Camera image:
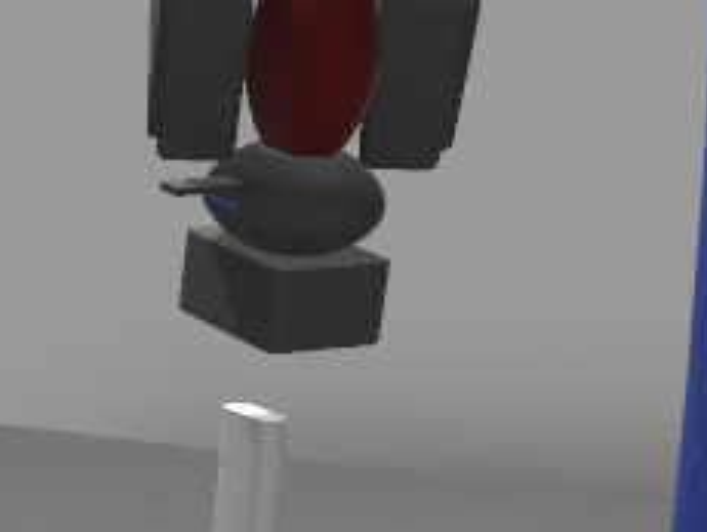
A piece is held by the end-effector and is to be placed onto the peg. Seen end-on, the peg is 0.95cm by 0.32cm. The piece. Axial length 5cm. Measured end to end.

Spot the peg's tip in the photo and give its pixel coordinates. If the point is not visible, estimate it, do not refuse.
(254, 412)
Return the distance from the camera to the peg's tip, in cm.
33.2 cm
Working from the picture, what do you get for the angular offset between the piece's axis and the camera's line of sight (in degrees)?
76 degrees
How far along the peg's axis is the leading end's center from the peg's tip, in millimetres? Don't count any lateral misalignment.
9.2 mm
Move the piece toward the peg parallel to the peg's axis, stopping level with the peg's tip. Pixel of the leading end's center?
(269, 416)
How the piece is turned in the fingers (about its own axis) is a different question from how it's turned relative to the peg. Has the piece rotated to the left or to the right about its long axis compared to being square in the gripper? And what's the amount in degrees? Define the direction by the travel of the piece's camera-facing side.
right, 30 degrees
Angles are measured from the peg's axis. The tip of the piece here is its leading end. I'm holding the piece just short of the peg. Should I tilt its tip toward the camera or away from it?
Toward the camera.
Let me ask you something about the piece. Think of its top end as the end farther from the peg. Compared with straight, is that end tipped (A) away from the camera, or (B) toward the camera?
B
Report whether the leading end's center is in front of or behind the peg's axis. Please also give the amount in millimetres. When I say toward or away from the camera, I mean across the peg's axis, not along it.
in front, 2.2 mm
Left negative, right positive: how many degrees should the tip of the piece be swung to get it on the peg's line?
3°
